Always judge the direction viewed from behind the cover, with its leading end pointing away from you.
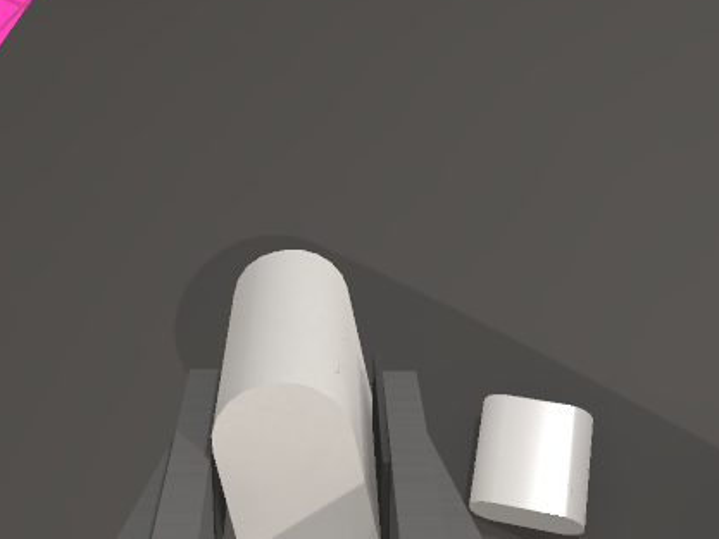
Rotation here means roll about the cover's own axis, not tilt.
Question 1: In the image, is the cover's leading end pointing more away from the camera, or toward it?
Away
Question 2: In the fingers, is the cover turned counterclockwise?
Yes
